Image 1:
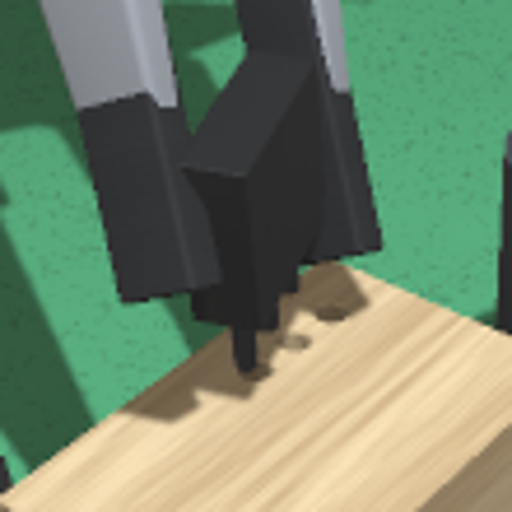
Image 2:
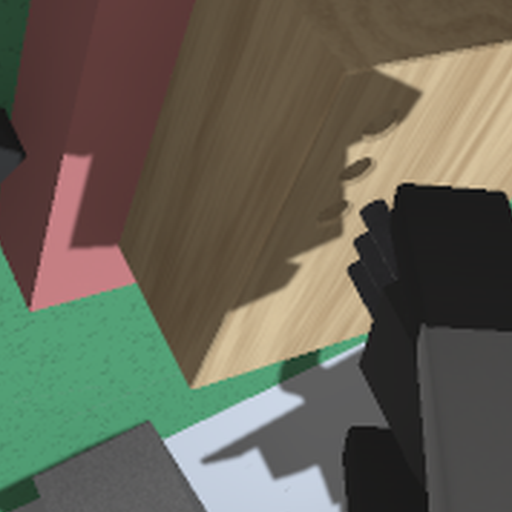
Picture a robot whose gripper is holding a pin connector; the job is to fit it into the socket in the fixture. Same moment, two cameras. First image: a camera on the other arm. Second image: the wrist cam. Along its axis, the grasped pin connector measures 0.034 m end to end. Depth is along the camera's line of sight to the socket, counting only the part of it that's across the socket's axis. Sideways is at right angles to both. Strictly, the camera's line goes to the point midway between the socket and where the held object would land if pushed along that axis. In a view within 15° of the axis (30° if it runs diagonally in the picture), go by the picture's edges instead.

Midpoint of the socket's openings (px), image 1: [294, 339]
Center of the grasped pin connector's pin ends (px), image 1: [268, 325]
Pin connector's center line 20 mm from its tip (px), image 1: [255, 203]
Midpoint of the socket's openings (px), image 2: [357, 172]
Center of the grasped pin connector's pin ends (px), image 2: [364, 237]
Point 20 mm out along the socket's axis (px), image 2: [448, 320]
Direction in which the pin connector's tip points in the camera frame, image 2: [-0.40, -0.85, 0.34]
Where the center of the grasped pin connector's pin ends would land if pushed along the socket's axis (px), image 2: [341, 199]
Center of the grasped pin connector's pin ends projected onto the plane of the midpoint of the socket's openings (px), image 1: [269, 358]
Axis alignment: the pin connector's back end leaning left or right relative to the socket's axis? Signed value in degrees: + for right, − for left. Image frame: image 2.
-2.6
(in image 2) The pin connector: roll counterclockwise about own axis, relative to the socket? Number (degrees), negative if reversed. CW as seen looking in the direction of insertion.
18.6
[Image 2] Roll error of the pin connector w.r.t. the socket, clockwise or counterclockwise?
Counterclockwise
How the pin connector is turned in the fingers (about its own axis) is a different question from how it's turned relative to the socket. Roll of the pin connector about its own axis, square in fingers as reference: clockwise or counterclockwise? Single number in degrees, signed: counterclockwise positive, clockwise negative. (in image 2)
18.9
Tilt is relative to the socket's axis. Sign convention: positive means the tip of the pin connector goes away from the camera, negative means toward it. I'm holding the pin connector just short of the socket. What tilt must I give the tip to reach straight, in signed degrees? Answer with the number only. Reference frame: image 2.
3.8
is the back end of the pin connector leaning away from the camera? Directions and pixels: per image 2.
yes
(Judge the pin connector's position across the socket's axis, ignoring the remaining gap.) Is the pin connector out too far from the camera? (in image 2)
Yes
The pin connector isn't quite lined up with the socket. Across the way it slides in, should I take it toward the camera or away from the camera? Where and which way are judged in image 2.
toward
